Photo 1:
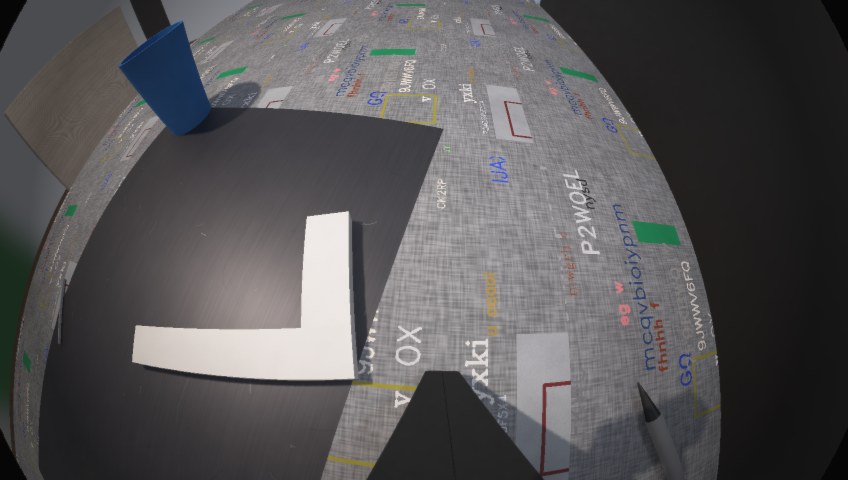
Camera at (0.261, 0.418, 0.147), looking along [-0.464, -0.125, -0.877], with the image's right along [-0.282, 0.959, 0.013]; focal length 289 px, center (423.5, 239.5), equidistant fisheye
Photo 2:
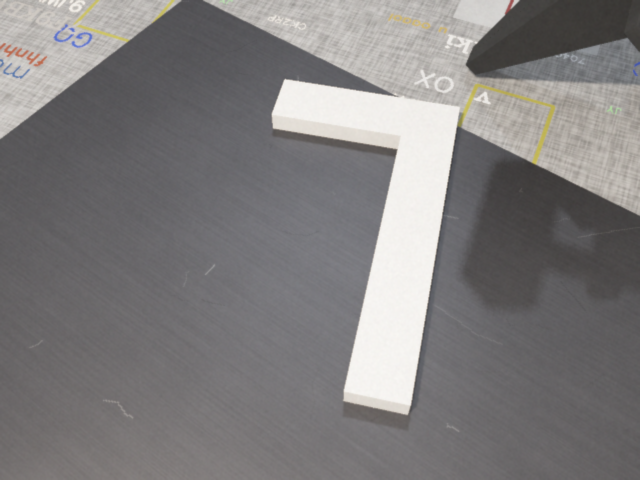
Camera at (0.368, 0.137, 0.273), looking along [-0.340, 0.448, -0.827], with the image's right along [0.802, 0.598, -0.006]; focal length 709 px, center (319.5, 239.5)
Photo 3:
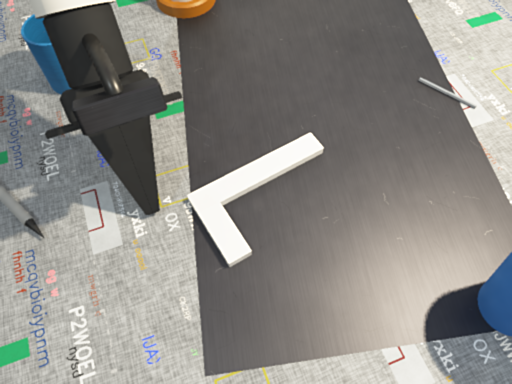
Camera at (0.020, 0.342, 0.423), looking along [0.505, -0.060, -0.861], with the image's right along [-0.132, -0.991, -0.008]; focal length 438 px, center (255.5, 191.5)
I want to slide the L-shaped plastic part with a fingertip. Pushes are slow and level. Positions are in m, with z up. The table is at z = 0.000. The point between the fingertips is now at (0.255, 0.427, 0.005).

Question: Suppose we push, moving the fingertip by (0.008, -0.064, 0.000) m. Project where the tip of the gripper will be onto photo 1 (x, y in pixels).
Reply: (313, 350)

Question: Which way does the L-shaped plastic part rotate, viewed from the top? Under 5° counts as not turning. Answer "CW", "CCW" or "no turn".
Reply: no turn

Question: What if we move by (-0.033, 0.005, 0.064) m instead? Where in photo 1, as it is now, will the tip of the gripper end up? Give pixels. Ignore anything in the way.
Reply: (501, 264)

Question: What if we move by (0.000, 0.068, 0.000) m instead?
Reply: (569, 401)
